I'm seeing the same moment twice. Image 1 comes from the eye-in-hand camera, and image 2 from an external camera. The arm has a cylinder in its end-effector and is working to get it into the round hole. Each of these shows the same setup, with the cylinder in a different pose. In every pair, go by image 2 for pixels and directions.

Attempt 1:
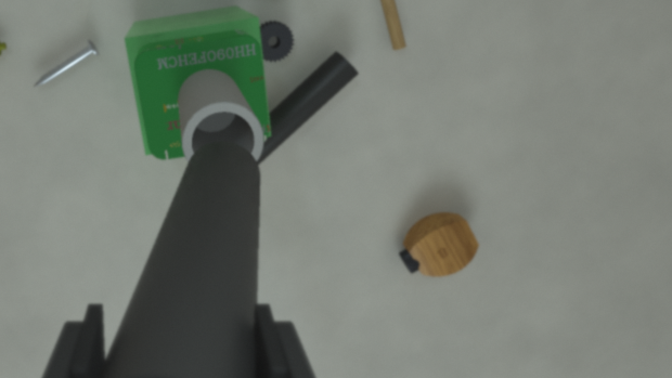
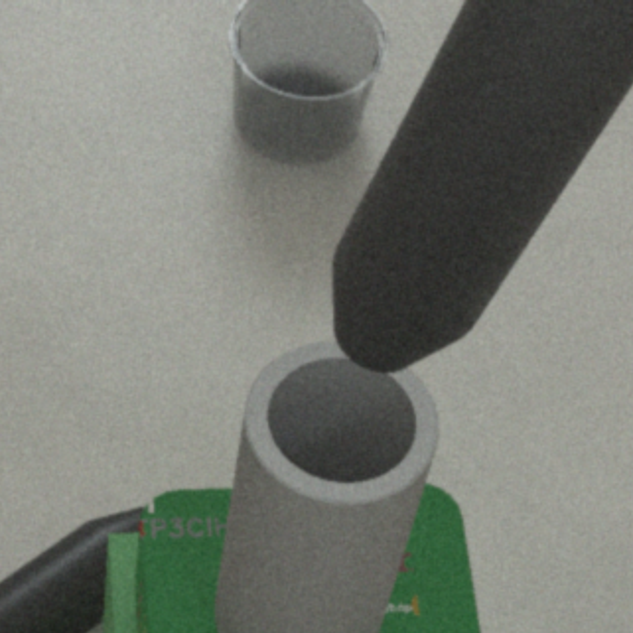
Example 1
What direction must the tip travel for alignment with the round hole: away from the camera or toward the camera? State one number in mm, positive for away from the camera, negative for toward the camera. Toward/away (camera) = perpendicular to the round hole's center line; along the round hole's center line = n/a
+1.9
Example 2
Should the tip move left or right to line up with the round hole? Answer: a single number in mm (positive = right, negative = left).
-2.2
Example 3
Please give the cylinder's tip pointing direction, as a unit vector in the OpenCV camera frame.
[-0.22, 0.44, 0.87]

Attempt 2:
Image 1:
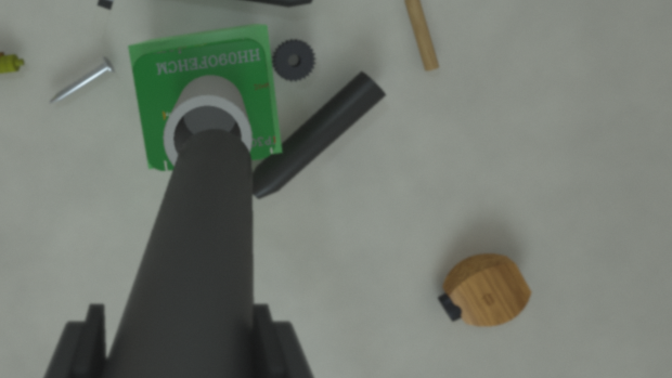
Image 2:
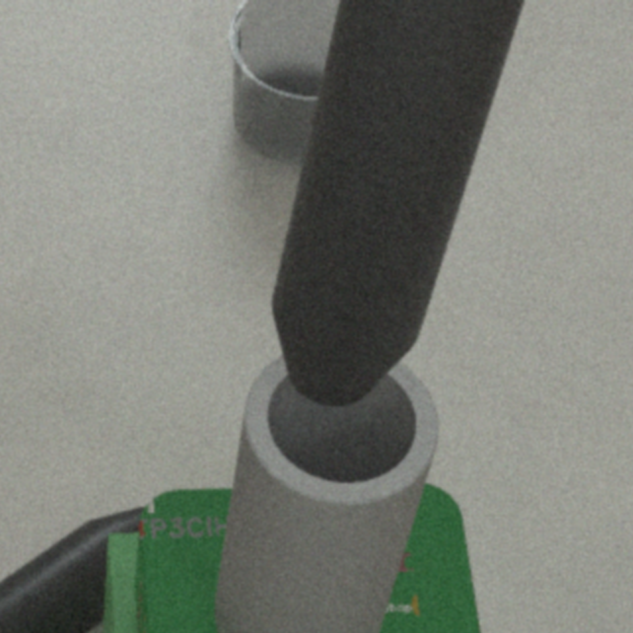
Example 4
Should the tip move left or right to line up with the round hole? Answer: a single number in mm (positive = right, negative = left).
+3.3
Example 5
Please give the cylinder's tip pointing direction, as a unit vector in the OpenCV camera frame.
[-0.10, 0.58, 0.81]

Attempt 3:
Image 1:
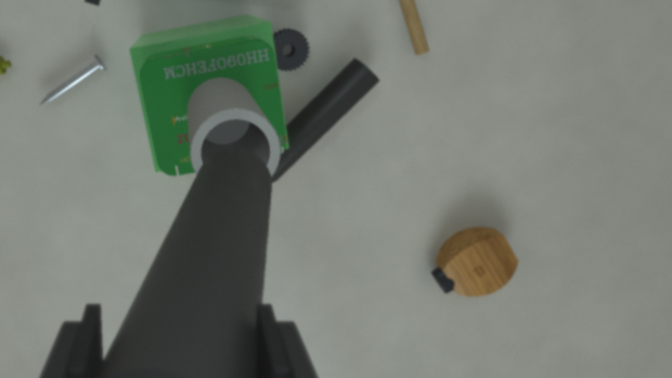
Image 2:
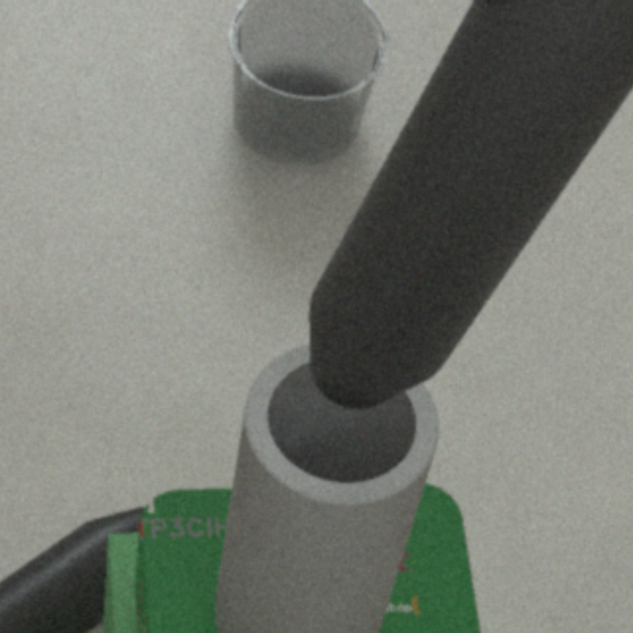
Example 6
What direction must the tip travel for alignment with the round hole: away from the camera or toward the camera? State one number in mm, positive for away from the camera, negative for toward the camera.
-2.5
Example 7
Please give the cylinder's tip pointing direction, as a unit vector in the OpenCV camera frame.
[-0.23, 0.44, 0.87]
